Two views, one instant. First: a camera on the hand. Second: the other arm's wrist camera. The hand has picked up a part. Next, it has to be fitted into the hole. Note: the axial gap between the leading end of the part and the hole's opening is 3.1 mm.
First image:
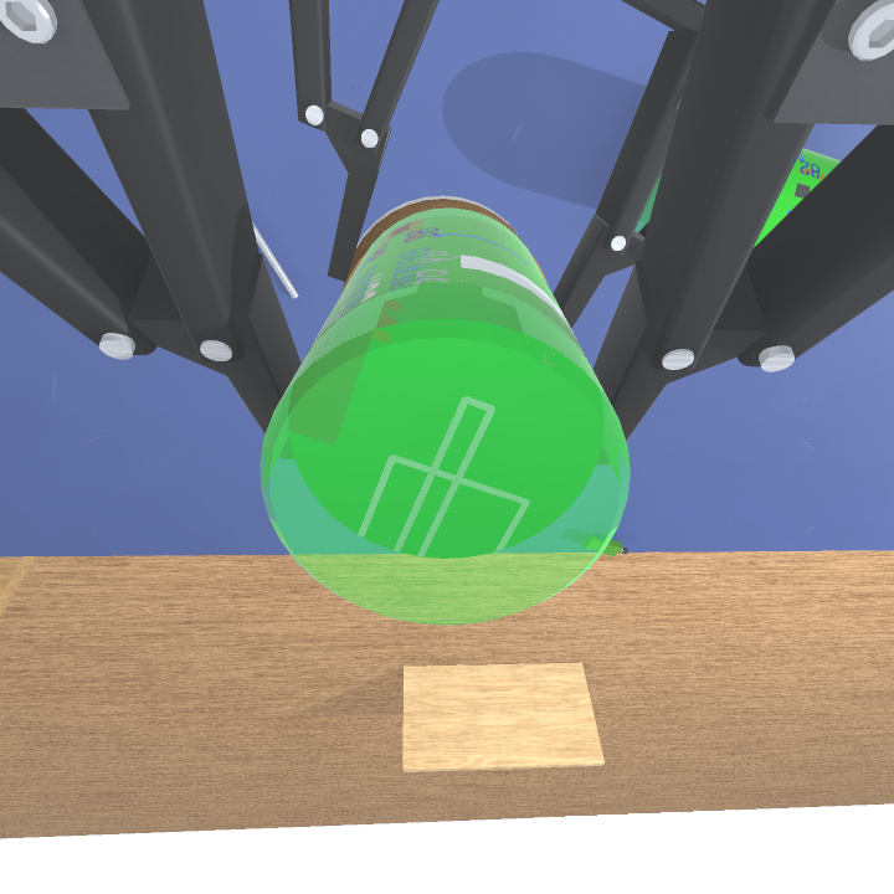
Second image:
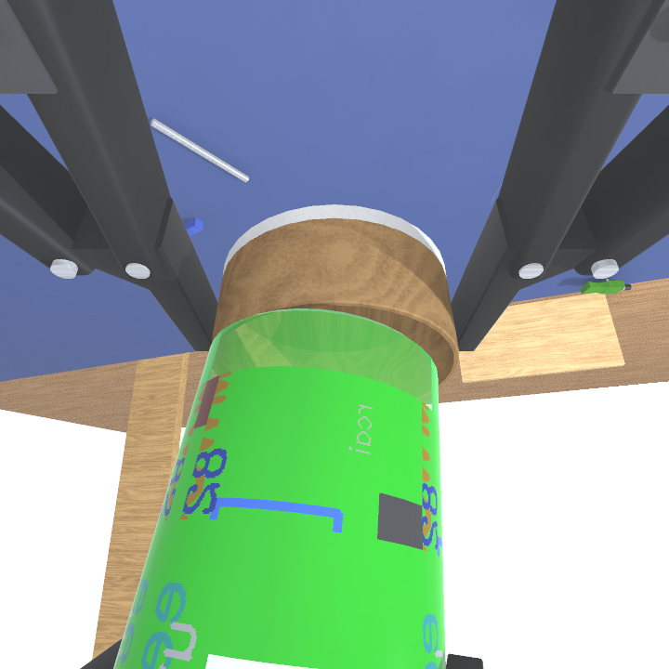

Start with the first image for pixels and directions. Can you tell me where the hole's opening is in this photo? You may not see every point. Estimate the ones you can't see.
(447, 330)

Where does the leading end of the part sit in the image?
(448, 309)

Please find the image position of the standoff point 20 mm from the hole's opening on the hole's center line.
(452, 356)

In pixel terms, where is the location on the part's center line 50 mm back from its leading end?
(447, 373)

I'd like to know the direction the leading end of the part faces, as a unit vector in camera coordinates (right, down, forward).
[0.01, -0.51, 0.86]

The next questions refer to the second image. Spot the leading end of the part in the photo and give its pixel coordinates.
(323, 369)

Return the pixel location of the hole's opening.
(334, 371)

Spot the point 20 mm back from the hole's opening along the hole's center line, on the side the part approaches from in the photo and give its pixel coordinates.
(334, 440)

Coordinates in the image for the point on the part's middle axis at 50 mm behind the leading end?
(295, 584)

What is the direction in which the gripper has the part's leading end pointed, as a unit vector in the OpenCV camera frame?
[0.10, -0.84, 0.53]

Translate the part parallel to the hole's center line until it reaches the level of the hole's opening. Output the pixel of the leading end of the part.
(323, 359)

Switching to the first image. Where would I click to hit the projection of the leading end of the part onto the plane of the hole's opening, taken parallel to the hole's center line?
(447, 305)

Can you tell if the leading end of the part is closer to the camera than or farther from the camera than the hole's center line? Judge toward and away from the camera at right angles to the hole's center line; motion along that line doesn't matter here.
closer

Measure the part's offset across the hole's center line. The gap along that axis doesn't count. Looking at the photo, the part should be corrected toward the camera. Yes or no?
No

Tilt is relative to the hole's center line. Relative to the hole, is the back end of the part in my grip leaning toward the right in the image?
No

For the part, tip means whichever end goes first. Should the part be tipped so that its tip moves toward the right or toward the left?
Its tip should move toward the left.

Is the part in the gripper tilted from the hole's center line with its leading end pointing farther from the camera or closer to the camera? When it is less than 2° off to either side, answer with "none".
farther

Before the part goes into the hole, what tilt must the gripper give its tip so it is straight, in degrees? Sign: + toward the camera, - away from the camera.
+5°
